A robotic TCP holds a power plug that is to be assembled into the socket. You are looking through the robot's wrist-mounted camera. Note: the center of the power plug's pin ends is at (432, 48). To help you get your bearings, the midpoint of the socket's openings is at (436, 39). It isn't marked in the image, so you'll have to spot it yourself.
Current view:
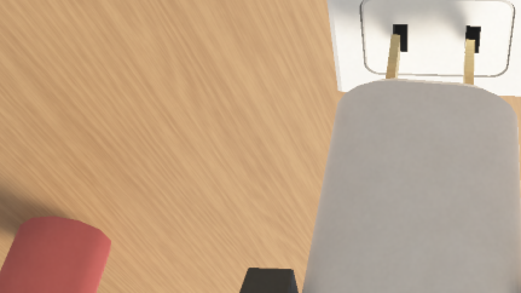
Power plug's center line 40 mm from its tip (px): (415, 272)
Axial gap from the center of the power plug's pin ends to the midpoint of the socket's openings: 3 mm
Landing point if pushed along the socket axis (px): (432, 36)
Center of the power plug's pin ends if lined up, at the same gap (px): (436, 50)
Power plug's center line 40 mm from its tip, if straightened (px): (427, 277)

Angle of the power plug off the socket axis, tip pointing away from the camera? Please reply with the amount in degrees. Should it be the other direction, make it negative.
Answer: 2

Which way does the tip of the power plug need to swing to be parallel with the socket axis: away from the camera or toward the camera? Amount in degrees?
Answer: Toward, 2°

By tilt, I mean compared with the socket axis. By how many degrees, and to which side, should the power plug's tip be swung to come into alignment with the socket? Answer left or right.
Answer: 2 degrees, left

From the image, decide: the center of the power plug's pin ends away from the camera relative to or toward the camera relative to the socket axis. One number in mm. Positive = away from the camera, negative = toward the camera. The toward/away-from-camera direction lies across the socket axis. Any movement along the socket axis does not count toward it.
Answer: -1

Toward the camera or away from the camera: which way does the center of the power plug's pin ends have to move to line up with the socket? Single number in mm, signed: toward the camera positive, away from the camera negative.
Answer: -1

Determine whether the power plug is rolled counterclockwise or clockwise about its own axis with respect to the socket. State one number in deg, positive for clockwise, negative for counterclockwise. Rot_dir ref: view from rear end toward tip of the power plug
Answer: 1

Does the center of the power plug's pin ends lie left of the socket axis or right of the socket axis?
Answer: Left

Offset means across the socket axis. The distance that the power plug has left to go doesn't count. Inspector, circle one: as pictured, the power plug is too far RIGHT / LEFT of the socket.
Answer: Left
